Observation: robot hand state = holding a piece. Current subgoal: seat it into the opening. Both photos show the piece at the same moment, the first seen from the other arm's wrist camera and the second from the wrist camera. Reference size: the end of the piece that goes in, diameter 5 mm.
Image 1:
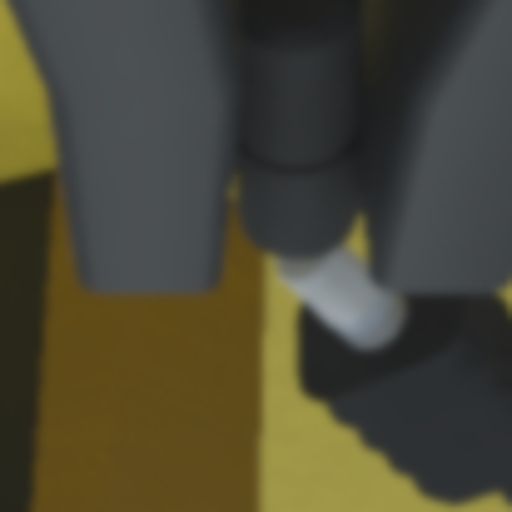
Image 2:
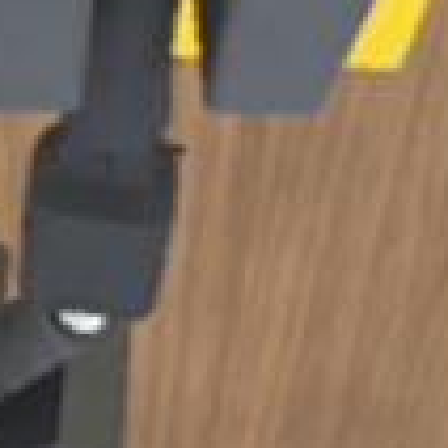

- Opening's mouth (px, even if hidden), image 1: (298, 213)
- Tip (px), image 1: (303, 252)
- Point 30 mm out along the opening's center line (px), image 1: (303, 421)
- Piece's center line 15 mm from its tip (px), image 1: (415, 354)
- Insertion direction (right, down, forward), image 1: [-0.11, -0.61, -0.79]
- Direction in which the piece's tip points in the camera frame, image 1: [-0.63, -0.55, -0.55]
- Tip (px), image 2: (83, 309)
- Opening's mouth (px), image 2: (70, 308)
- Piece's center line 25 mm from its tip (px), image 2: (101, 188)
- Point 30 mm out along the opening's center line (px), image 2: (257, 187)
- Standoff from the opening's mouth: 3 mm
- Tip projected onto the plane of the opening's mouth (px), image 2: (67, 319)
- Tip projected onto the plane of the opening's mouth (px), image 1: (303, 229)
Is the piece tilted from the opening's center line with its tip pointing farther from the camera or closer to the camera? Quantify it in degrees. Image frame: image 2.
27 degrees farther
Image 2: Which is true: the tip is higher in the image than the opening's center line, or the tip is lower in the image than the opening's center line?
Lower
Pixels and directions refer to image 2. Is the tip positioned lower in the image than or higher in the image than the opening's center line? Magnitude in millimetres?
1 mm lower
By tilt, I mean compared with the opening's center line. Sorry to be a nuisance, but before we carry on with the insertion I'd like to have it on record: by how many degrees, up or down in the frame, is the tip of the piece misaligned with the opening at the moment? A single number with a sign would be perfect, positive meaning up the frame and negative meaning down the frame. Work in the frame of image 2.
-20°
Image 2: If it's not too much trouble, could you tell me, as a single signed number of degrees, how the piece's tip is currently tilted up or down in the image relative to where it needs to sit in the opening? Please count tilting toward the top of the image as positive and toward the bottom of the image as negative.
-20°
